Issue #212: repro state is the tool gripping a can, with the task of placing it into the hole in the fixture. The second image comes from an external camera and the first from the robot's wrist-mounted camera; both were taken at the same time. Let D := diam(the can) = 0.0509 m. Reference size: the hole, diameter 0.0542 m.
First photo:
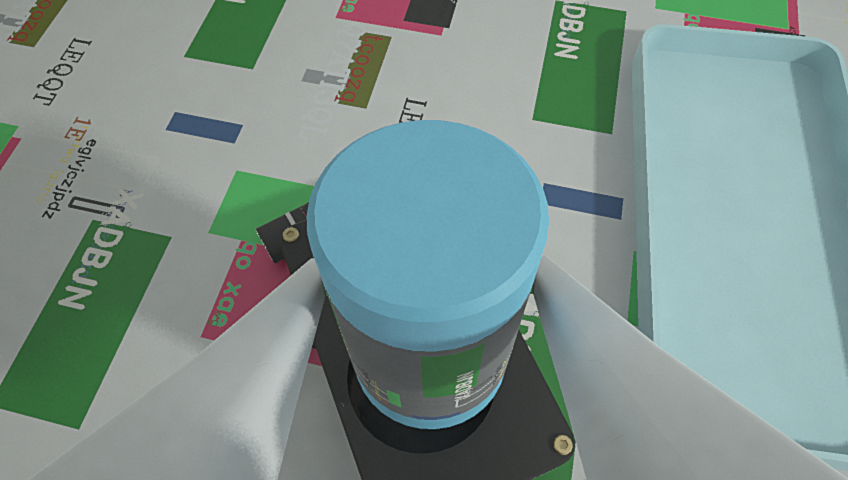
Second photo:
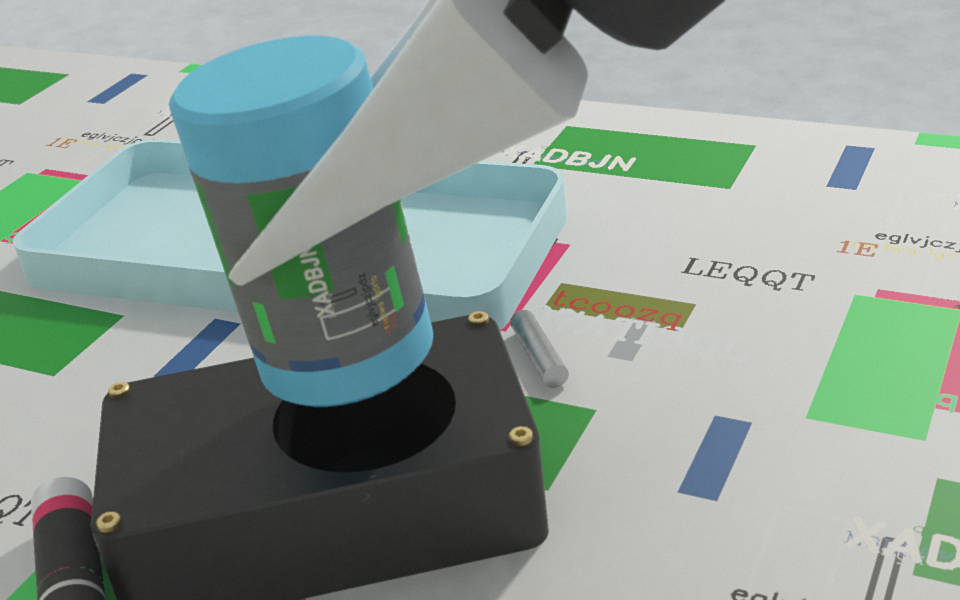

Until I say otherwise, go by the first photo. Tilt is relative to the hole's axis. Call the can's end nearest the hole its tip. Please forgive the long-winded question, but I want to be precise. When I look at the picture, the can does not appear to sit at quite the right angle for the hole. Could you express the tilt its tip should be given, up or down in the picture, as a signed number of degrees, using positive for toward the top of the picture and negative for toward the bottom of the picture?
+4.5°
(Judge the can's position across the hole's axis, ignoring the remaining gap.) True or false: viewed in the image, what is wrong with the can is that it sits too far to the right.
True
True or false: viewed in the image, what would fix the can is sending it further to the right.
False
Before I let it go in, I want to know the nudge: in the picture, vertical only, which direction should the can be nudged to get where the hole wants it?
Down
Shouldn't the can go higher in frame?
No
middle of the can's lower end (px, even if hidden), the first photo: [430, 353]
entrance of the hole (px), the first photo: [421, 374]
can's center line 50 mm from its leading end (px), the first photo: [428, 287]
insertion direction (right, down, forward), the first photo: [0.01, 0.45, 0.89]
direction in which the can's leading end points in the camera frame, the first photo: [0.02, 0.52, 0.86]
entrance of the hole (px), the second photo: [364, 411]
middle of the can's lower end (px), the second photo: [348, 356]
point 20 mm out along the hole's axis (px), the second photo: [353, 356]
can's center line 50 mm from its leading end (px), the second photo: [303, 204]
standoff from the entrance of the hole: 17.6 mm
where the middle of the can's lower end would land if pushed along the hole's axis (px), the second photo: [357, 404]
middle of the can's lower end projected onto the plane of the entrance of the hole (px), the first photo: [430, 366]
